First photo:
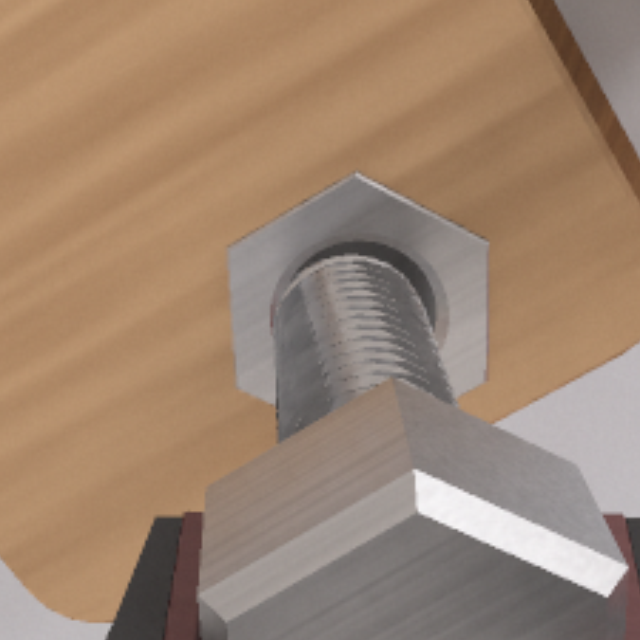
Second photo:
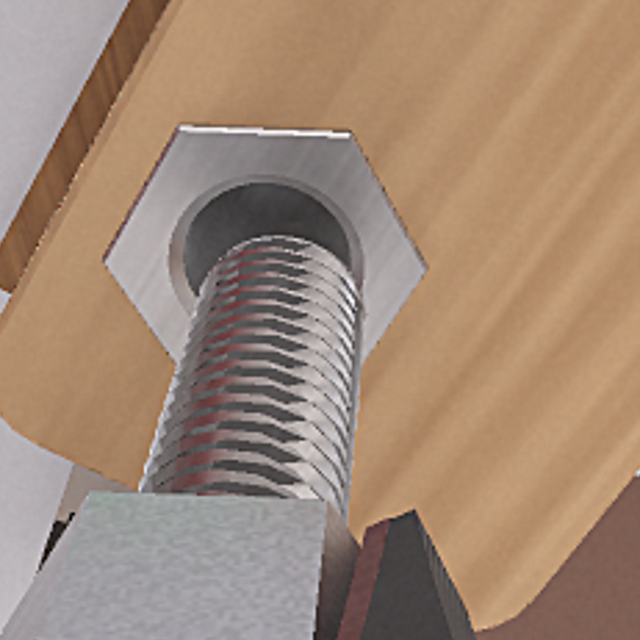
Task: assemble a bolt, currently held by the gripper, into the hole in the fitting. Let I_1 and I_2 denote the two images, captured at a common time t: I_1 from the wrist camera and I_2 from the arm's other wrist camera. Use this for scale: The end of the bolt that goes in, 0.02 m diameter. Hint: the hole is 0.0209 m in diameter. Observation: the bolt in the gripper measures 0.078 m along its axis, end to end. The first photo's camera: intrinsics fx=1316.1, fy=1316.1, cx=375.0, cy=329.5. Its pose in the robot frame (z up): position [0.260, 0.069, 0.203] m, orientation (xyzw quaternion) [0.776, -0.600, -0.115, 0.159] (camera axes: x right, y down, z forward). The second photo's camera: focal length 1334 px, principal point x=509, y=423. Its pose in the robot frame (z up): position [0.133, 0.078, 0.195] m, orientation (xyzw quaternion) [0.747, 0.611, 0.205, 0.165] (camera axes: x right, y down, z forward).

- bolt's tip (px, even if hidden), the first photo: x=349, y=325
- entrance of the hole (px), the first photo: x=359, y=318
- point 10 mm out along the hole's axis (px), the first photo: x=359, y=347
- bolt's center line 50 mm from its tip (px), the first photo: x=385, y=515
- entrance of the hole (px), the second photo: x=267, y=267
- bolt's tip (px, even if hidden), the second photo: x=283, y=306
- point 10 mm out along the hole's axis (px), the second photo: x=262, y=300
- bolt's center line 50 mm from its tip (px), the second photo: x=232, y=573
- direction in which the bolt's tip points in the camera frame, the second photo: [-0.05, -0.55, 0.84]
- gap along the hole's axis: 8.4 mm
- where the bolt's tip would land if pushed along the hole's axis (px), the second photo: x=286, y=278
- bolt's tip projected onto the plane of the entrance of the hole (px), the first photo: x=349, y=301
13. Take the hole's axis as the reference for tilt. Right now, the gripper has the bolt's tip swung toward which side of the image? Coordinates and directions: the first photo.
Left
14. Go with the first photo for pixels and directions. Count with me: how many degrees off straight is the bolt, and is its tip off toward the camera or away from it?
2 degrees, away from the camera.
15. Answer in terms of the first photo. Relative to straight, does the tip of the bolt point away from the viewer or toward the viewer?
away
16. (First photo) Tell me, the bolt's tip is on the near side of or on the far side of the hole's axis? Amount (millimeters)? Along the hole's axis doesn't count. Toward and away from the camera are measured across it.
near side, 2.4 mm
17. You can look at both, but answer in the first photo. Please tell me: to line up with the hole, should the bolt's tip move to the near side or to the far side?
far side
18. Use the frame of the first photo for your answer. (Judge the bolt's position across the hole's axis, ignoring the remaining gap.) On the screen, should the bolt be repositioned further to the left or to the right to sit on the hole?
It should be repositioned further to the right.
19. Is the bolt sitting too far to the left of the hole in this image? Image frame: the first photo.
Yes
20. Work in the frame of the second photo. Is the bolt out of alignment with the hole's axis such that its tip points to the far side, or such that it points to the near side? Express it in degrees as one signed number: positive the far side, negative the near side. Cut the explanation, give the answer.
-4
